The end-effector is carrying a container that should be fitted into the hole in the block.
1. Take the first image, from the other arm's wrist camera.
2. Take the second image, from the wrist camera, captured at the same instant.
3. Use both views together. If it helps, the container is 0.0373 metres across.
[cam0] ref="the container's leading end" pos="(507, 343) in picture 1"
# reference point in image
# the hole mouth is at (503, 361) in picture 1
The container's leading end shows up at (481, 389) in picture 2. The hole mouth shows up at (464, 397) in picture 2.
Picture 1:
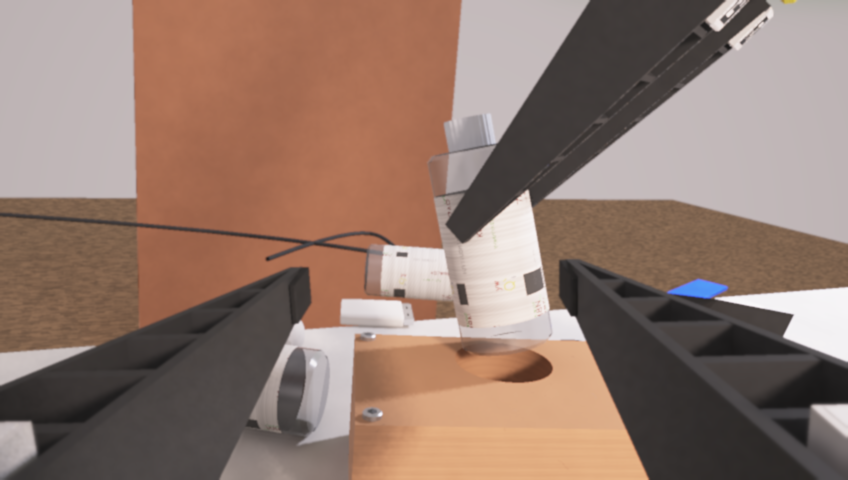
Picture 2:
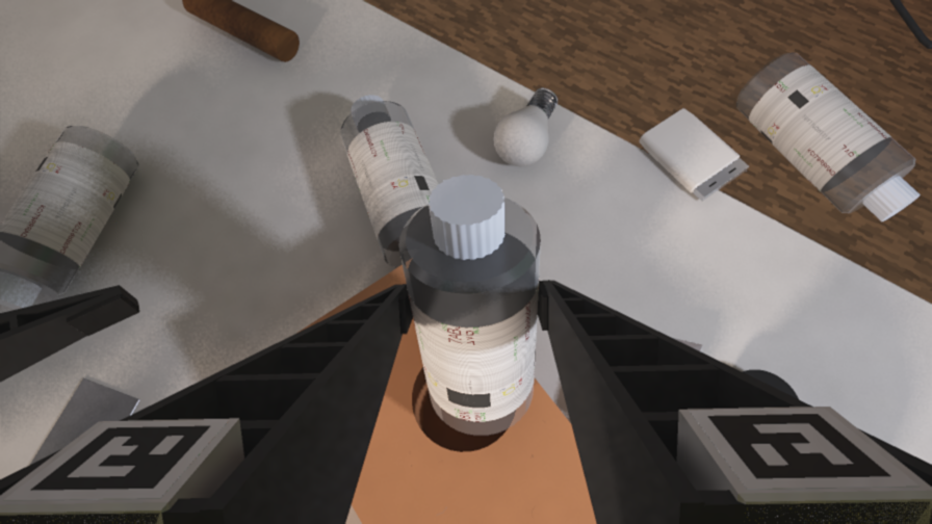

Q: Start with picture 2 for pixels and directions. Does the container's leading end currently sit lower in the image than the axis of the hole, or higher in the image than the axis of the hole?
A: higher
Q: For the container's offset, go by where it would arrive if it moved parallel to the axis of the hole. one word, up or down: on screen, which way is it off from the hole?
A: up
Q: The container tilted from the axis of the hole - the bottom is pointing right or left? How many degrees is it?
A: right, 1 degree
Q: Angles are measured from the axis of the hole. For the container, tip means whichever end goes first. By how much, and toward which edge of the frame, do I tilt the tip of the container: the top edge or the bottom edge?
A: 17° toward the top edge
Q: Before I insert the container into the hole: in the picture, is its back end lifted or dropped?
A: Lifted
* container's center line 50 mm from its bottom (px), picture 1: (485, 222)
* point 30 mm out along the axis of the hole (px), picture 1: (511, 289)
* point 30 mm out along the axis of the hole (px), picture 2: (460, 376)
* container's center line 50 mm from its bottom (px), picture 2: (474, 304)
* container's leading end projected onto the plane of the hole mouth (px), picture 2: (481, 392)
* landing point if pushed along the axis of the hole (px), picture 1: (506, 355)
